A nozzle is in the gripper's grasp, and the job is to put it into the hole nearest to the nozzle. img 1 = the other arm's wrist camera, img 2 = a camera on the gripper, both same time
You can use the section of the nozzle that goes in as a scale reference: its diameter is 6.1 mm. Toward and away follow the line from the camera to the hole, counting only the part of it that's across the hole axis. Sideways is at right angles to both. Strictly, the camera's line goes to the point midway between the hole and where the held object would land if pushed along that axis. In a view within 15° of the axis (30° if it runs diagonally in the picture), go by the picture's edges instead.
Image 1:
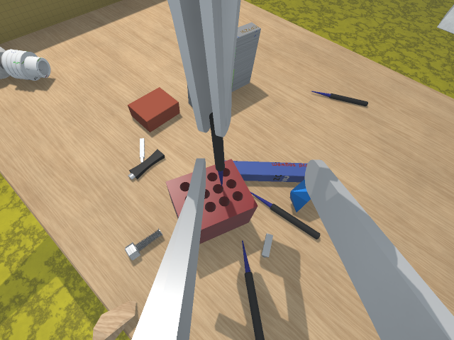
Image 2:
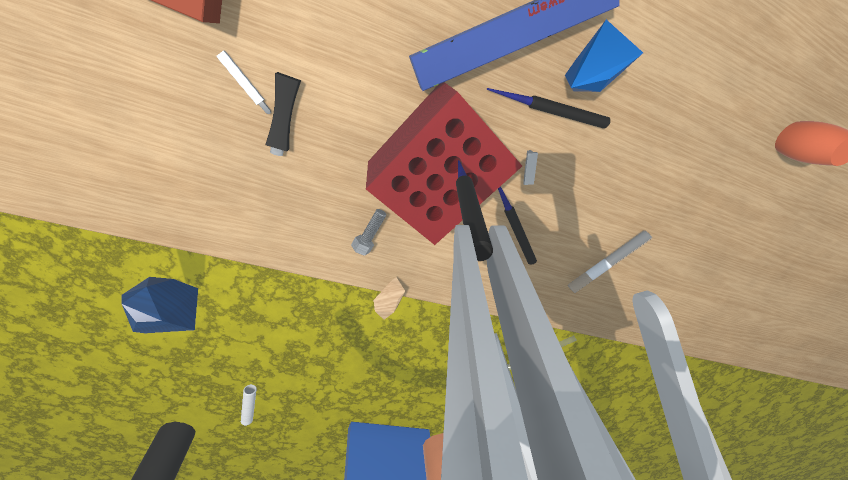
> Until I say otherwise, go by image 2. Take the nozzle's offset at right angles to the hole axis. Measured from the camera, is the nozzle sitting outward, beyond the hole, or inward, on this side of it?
Inward
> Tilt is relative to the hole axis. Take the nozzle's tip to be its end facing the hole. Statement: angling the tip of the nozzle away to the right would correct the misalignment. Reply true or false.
false
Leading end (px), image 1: (221, 185)
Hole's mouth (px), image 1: (218, 188)
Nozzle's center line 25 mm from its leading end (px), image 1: (220, 173)
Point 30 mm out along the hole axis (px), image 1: (219, 175)
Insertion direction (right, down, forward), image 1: [-0.07, 0.52, 0.85]
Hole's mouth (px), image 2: (453, 164)
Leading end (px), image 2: (458, 161)
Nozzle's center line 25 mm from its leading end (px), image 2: (462, 175)
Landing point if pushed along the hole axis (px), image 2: (457, 159)
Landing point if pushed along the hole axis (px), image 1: (221, 187)
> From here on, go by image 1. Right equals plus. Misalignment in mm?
3.6 mm
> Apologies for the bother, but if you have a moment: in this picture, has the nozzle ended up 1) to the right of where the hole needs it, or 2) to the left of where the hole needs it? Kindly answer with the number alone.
1
